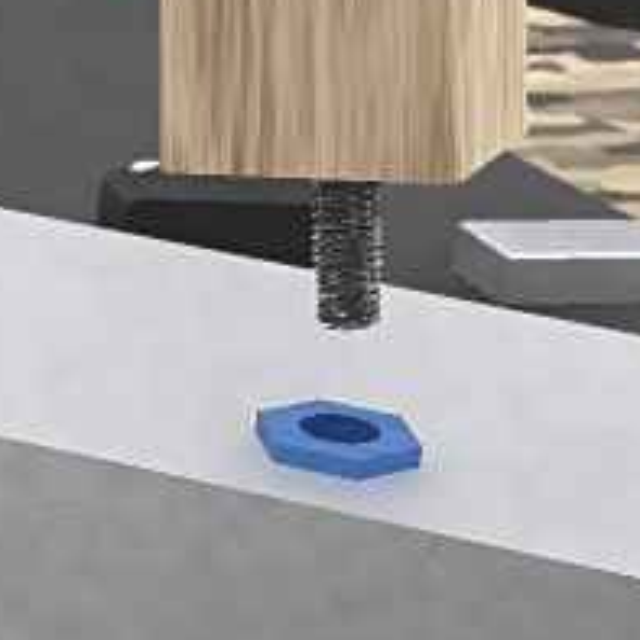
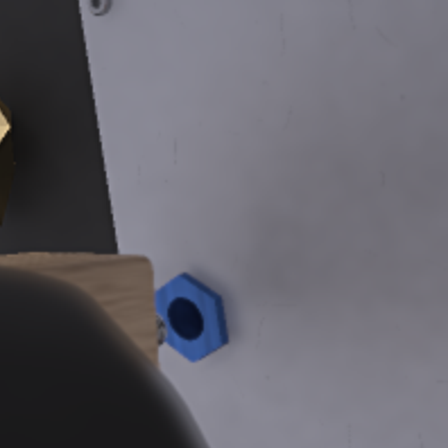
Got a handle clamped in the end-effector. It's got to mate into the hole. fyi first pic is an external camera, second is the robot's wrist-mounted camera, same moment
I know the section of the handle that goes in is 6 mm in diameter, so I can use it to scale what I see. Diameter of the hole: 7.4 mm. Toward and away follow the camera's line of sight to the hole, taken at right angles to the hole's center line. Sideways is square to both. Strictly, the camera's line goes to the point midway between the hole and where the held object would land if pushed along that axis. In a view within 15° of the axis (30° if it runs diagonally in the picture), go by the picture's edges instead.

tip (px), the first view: (347,323)
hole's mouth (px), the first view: (339,428)
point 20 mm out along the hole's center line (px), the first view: (368,211)
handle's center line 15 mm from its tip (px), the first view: (347,154)
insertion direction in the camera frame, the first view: [-0.08, 0.93, 0.35]
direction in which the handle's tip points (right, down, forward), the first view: [0.03, 0.96, 0.26]
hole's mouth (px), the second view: (185,318)
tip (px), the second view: (152,329)
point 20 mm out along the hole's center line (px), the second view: (103,350)
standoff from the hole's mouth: 0.009 m
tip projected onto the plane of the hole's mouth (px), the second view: (189,314)
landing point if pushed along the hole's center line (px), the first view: (334,423)
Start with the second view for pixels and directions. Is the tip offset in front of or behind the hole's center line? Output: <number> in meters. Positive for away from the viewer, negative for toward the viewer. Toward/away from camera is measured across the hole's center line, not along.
-0.001
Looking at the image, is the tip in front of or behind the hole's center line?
in front
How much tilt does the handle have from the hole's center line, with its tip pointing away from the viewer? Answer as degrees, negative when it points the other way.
5
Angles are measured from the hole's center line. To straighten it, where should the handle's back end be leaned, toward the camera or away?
It should be leaned away from the camera.
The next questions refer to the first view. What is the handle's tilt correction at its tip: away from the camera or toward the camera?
The tip needs 4° away from the camera.
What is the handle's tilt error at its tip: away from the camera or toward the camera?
The tip is off by 4° toward the camera.
